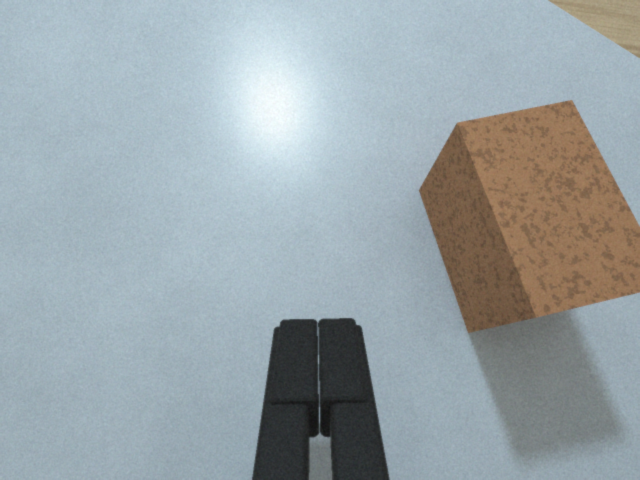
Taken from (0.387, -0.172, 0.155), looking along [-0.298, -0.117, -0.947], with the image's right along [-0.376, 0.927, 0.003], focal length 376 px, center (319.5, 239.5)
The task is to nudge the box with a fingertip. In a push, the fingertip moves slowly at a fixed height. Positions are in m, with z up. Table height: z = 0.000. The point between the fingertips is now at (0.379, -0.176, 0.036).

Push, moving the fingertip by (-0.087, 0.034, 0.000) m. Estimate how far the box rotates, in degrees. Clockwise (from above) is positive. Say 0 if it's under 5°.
24
